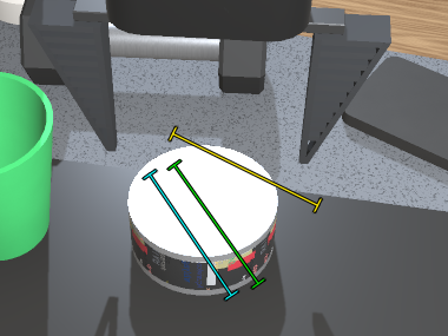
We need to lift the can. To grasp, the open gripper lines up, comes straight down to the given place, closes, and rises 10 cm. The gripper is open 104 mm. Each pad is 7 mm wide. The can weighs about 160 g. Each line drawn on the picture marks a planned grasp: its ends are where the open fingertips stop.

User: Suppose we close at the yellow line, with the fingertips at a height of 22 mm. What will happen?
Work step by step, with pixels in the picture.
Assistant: Open fingertips: (172, 133) and (317, 205)
Way in: clear.
The fingers overlap it by 13 mm from their tips.
They only catch its edge, so the first finger pushes it aside.
Answer: A finger catches its edge, and pushes it aside.
